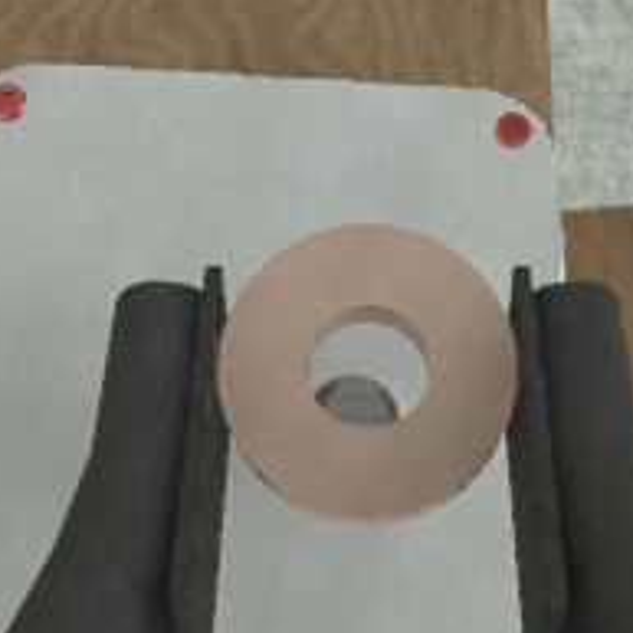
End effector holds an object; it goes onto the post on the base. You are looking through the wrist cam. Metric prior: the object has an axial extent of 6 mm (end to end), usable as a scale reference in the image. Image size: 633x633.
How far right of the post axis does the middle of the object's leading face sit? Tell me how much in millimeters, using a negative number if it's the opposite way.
+0.4

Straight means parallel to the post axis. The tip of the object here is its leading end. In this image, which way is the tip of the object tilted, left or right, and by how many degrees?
Right, 8 degrees

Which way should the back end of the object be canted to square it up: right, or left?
It should be canted right.

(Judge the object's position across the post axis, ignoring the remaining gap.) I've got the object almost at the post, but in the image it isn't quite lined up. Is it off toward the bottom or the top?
top

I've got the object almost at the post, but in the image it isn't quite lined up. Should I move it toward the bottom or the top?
bottom

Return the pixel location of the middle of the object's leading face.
[367, 381]

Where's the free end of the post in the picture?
[355, 418]

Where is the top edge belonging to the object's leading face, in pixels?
[367, 245]

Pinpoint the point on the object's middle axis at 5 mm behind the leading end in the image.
[367, 368]

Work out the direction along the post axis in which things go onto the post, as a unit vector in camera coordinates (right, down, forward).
[-0.14, 0.33, 0.93]

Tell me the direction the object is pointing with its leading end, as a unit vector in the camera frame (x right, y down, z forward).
[0.00, 0.34, 0.94]

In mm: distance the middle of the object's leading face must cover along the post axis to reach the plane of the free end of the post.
Can't tell exactly from nearly end-on: roughly 0 to 8 mm. A side view would help.

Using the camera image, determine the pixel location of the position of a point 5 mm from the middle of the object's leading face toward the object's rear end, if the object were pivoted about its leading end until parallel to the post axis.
[376, 368]

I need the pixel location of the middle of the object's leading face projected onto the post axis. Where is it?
[362, 408]

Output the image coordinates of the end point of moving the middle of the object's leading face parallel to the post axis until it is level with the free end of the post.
[360, 392]
